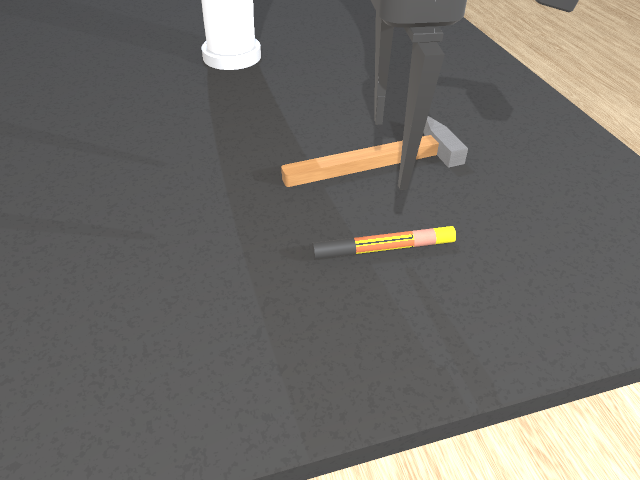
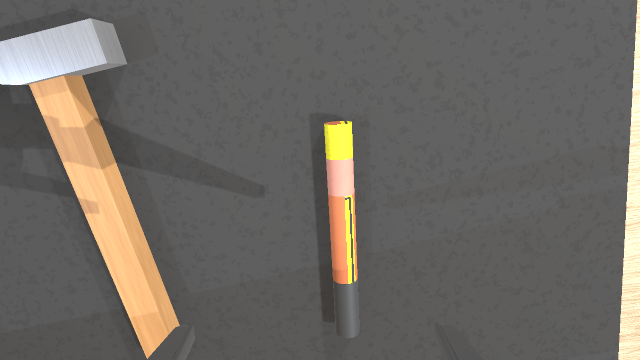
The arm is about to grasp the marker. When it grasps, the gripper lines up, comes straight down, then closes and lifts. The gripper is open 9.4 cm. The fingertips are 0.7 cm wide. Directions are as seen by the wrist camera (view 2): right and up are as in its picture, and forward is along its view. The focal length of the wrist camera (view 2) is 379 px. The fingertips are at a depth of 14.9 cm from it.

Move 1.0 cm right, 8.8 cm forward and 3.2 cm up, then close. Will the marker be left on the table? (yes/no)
no

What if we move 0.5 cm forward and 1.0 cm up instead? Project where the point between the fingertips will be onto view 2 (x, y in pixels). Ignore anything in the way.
(315, 300)

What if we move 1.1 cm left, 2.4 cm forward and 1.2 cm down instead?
(291, 335)
